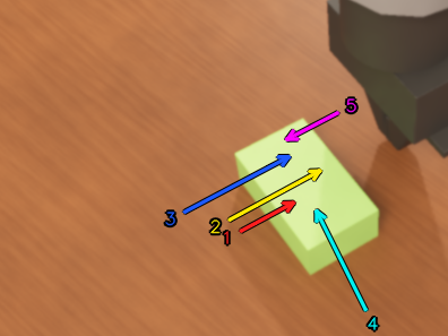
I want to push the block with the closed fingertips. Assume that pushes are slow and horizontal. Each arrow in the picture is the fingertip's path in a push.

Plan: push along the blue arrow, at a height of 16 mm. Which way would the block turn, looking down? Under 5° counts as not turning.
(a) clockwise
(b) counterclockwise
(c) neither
a
